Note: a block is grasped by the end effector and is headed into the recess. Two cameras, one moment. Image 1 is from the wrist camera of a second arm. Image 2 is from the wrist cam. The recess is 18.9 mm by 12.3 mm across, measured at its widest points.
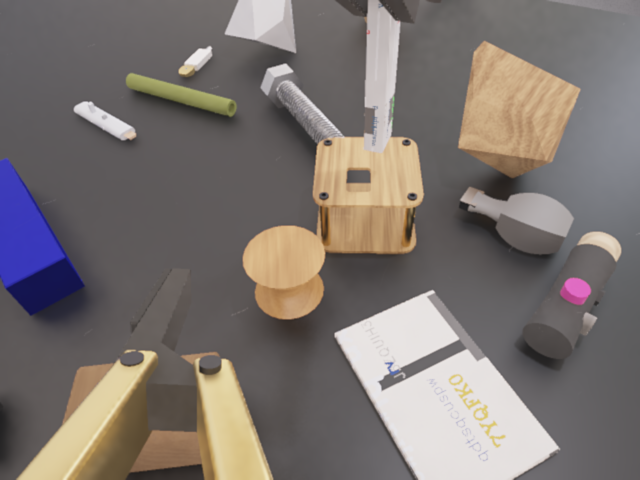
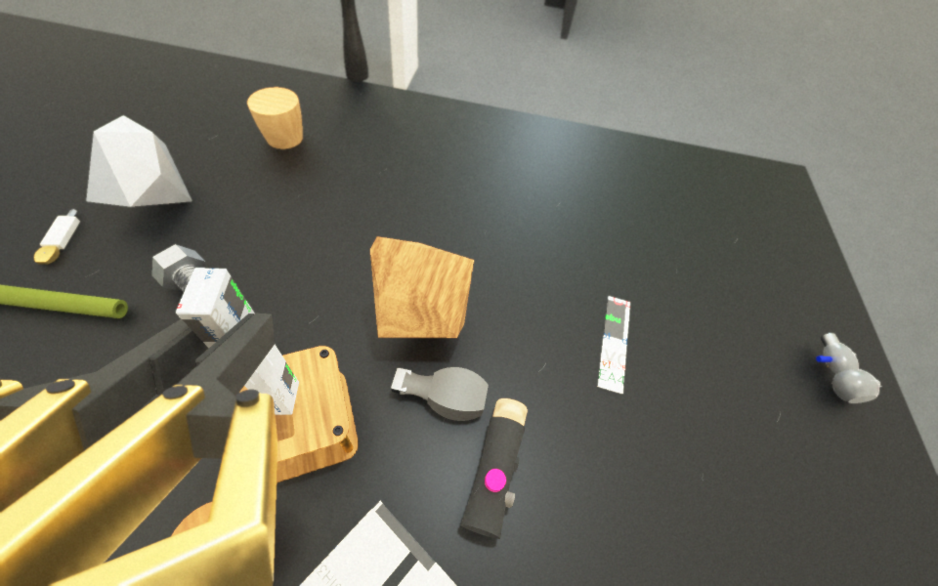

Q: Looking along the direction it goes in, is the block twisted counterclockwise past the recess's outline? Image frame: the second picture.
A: No.
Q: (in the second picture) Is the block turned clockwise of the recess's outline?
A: Yes.
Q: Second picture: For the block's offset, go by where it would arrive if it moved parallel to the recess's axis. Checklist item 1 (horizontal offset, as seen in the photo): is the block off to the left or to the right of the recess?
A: Right
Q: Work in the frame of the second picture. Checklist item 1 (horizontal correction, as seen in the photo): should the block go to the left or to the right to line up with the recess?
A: Left
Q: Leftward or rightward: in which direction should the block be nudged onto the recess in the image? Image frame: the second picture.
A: Leftward
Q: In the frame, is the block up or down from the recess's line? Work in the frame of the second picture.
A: It's up from the line in the frame.
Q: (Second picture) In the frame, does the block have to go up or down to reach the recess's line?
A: It has to go down in the frame.
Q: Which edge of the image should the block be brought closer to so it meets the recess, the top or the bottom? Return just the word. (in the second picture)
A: bottom
